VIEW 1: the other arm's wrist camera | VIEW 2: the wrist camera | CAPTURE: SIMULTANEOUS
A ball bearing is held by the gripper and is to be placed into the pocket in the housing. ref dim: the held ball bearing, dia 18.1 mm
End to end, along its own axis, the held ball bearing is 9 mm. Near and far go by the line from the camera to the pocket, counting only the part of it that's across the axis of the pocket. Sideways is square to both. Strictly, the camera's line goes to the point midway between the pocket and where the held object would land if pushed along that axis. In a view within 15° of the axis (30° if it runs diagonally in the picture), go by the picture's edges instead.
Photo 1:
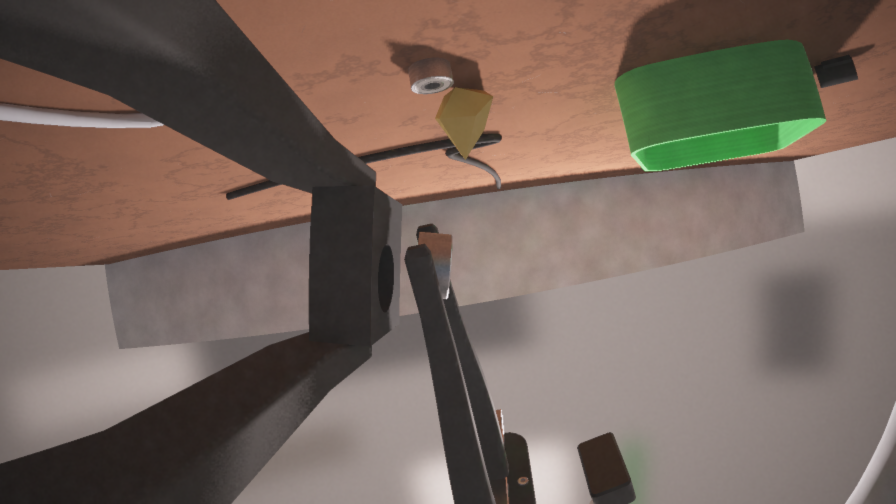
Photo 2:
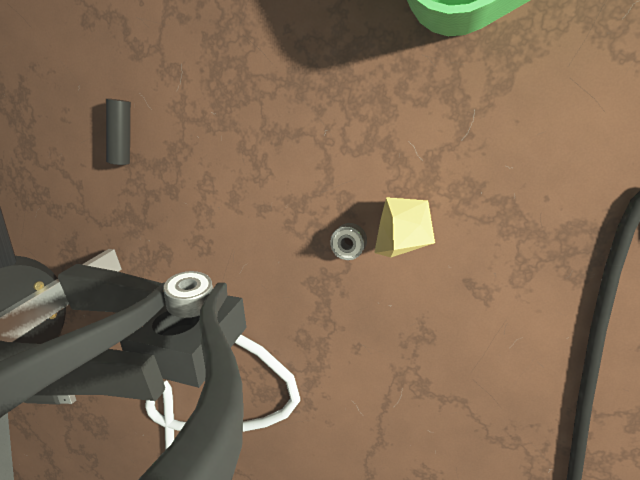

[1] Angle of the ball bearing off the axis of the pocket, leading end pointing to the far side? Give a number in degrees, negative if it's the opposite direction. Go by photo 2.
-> 7.3

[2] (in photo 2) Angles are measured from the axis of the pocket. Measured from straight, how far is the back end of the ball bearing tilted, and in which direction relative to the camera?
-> 7.3°, toward the camera
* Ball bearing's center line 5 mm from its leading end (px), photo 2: [188, 292]
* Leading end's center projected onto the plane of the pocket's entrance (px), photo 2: [193, 317]
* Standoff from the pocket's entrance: 7 mm

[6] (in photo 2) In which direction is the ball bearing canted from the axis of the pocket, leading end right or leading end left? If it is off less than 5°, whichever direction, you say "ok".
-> ok
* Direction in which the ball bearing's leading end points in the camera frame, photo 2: [-0.07, 0.85, 0.52]
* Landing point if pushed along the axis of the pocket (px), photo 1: [391, 263]
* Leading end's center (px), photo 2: [190, 302]
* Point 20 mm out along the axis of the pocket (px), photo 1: [461, 280]
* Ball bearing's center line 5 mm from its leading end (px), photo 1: [435, 265]
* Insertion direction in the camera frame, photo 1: [-1.00, -0.02, 0.08]
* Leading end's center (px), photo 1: [417, 264]

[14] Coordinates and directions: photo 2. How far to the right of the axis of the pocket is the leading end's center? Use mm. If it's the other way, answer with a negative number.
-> 7

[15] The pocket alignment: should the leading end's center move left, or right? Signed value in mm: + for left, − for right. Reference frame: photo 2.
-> 7
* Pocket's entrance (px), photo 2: [176, 320]
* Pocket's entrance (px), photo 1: [386, 278]

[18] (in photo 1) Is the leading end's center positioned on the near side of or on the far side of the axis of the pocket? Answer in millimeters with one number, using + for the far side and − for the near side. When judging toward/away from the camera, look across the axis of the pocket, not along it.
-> 5

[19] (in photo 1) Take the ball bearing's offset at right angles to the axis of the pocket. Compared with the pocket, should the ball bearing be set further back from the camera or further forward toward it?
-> Further forward
